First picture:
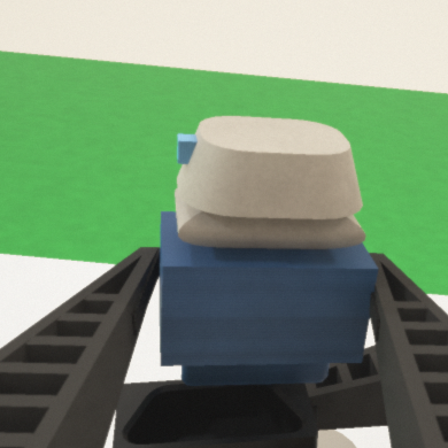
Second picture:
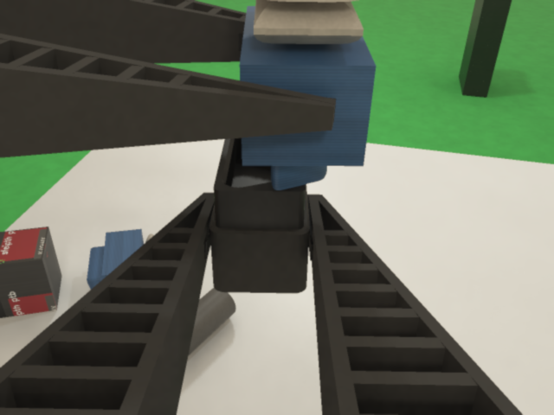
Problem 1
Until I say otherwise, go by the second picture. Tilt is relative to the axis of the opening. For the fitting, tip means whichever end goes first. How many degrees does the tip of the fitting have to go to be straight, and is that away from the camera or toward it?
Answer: 4°, toward the camera
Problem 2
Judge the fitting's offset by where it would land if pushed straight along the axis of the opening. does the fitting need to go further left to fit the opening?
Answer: yes
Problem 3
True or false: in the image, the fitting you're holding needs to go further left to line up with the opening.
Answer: True
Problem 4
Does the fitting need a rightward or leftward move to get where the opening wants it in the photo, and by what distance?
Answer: Leftward, 9.0 mm
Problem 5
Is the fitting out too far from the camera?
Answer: No
